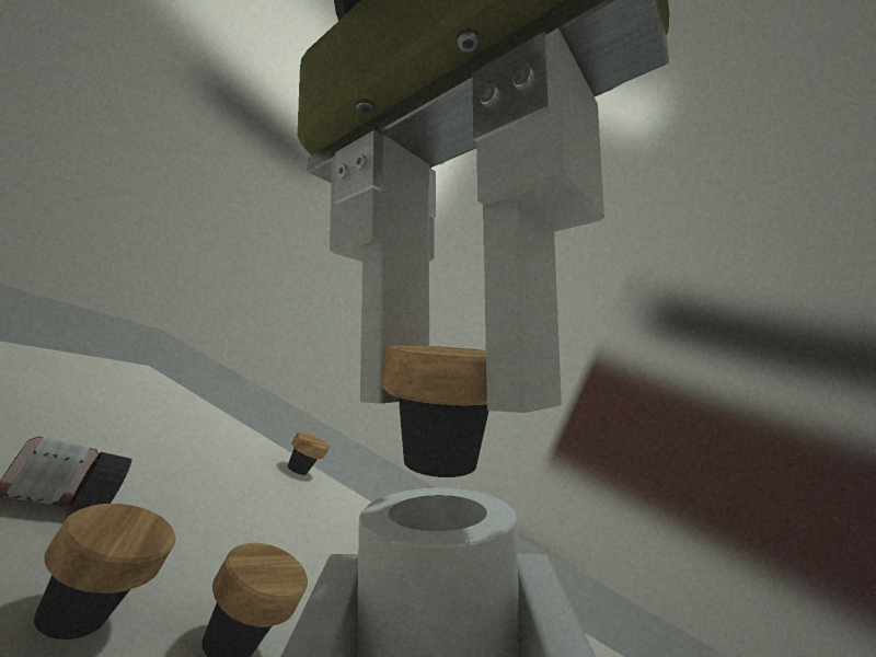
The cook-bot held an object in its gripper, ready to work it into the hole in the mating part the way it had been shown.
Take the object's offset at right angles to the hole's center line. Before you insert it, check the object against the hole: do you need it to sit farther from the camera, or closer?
Closer
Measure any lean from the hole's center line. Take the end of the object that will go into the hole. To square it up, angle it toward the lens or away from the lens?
Toward the lens
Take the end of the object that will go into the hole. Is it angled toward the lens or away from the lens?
Away from the lens
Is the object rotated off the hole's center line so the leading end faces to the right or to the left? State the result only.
left
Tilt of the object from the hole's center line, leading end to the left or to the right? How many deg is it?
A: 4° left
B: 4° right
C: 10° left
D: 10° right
A
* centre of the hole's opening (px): (437, 510)
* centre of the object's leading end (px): (440, 462)
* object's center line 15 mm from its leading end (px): (444, 404)
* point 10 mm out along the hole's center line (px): (437, 467)
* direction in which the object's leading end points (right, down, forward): [-0.07, 1.00, 0.02]
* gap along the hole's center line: 10 mm
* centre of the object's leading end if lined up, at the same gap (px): (437, 468)
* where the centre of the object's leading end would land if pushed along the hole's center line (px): (440, 502)
